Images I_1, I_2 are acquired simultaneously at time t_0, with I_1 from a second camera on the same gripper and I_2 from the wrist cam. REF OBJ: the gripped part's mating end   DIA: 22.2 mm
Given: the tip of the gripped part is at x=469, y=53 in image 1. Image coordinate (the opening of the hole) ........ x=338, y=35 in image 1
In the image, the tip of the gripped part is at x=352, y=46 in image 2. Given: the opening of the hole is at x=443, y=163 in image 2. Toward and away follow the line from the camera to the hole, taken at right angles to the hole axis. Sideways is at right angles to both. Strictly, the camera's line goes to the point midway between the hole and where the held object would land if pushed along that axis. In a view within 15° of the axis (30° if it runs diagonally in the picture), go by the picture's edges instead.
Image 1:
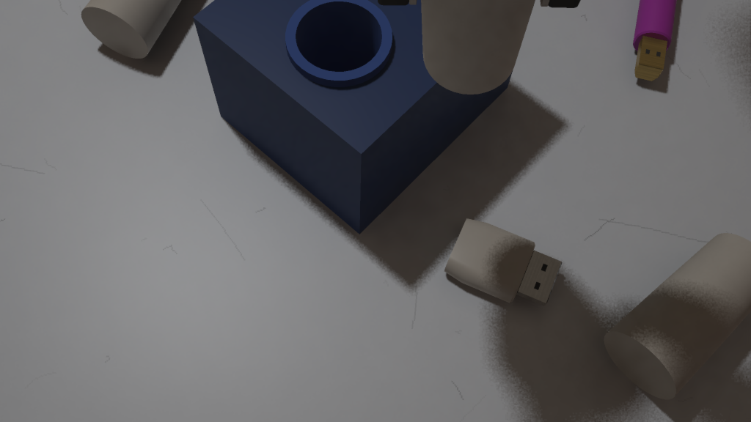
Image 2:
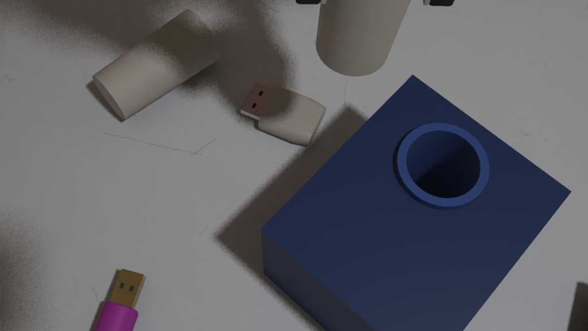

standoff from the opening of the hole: 25.7 mm

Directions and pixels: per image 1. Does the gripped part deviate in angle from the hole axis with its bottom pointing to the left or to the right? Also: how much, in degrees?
right, 3°
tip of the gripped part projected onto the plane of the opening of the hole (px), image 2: x=343, y=94

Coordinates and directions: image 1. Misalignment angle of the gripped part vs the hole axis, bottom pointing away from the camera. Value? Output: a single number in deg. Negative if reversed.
4

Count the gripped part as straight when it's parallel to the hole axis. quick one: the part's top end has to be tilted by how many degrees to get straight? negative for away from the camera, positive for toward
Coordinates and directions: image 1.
-4°
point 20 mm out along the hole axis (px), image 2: x=460, y=132
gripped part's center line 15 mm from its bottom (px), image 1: x=474, y=13
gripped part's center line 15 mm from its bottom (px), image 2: x=361, y=9
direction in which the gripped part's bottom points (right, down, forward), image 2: [-0.09, 0.48, 0.87]
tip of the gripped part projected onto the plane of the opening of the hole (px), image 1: x=455, y=115

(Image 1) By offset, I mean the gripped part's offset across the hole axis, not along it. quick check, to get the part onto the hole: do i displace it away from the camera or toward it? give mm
away from the camera, 21.1 mm

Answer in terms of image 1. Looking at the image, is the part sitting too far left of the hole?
No

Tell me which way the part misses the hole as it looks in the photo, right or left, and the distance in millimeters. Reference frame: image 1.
Right, 31.3 millimeters
